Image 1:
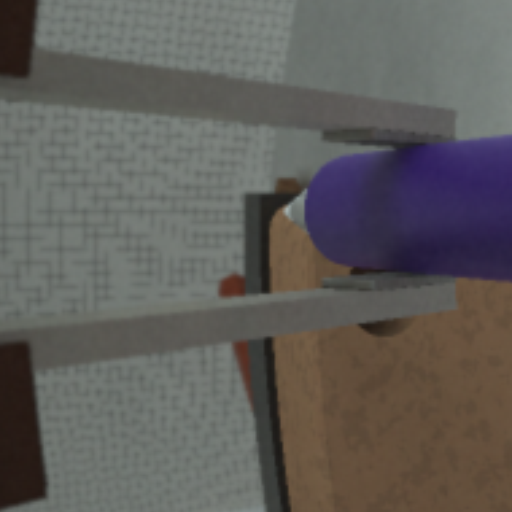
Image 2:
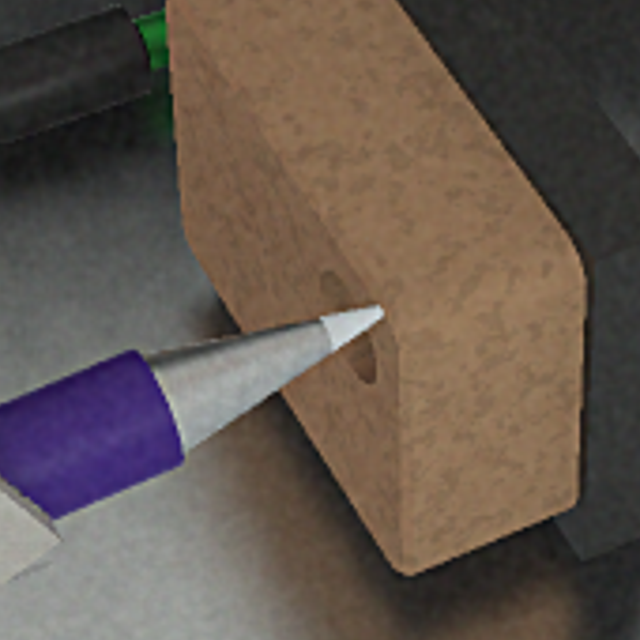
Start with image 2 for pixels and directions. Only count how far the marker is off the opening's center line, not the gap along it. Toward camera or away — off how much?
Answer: 28 mm toward the camera.
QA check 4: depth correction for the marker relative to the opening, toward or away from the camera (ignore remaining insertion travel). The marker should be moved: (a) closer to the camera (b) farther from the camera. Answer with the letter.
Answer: b
